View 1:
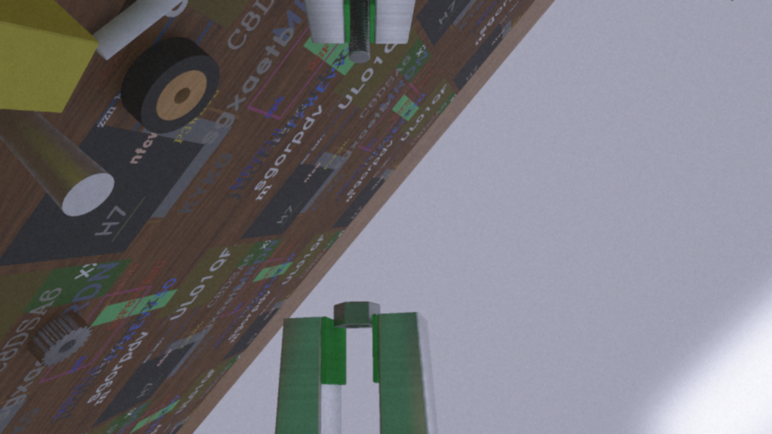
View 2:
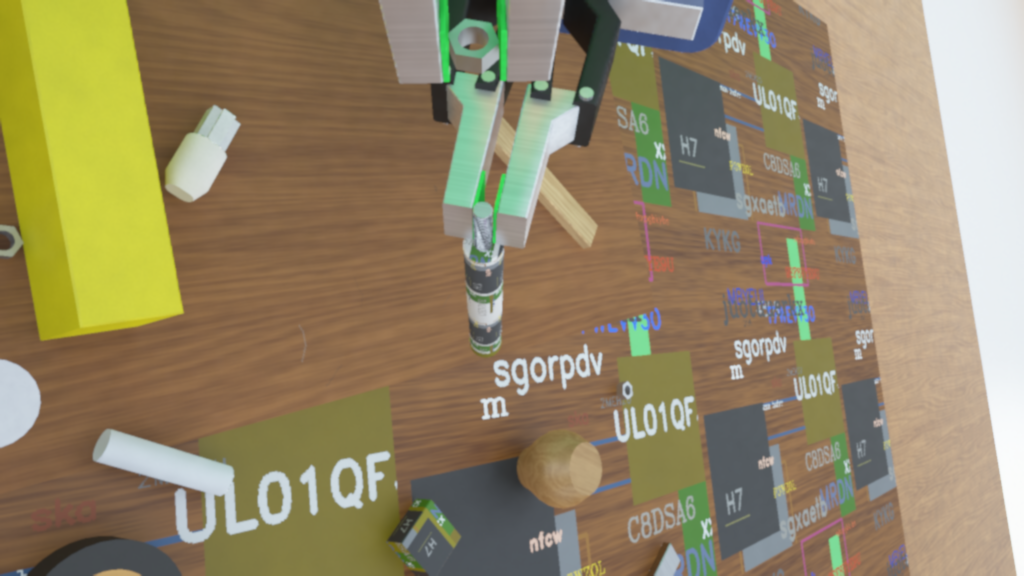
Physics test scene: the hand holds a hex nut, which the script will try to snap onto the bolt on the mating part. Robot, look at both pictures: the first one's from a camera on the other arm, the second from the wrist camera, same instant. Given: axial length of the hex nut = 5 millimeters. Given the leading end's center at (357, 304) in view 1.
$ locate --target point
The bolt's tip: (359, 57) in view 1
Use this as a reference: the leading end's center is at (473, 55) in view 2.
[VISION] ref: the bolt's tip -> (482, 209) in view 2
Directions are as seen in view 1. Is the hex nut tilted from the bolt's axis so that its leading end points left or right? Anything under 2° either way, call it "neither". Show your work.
Leading end at (357, 304)
10 mm back along its center line: (357, 347)
If it were straight, that would be at (357, 347)
The difference has a component of 0.0 px right
At about 4.31 px/mm, that's 0.0 / 4.31 = 0.0 mm
Its rear end leans asin(0.0 / 10) = 0° that way
Final answer: neither

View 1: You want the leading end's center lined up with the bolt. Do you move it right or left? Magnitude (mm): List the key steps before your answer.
Leading end at (357, 304), bolt at (359, 57)
Gap along the axis ≈ 66.9 mm
Pushed straight on, it lands at (355, 58)
Its miss has a component of 4.2 px left
Scale that way ≈ 3.68 px/mm
Offset = 4.2 / 3.68 = 1.1 mm
Final answer: Right, 1.1 mm

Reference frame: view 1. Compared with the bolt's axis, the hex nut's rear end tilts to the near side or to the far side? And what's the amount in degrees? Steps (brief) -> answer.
If it were straight, the hex nut would be seen about 81° from end-on
It's seen about 81° from end-on
Its rear end leans 81 - 81 = 0°
Final answer: 0°
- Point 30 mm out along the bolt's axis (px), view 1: (360, 160)
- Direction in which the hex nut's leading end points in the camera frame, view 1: [-0.02, -0.96, 0.29]
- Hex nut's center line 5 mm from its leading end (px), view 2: (473, 38)
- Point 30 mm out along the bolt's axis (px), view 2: (481, 152)
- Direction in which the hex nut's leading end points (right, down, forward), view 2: [-0.02, 0.40, 0.91]
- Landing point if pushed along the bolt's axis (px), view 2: (478, 209)
